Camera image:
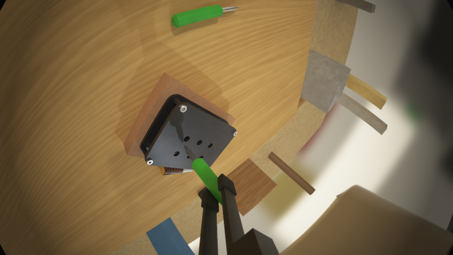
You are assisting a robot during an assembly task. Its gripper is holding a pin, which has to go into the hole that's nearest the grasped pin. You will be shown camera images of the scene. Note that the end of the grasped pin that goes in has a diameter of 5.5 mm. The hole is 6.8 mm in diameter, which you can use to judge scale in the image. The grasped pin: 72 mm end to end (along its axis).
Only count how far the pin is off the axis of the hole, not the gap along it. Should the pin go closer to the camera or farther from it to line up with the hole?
Closer
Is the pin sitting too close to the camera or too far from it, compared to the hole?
Too far
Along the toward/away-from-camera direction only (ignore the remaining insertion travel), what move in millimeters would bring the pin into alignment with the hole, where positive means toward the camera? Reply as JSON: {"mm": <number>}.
{"mm": 3}
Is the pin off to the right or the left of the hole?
It's off to the left.
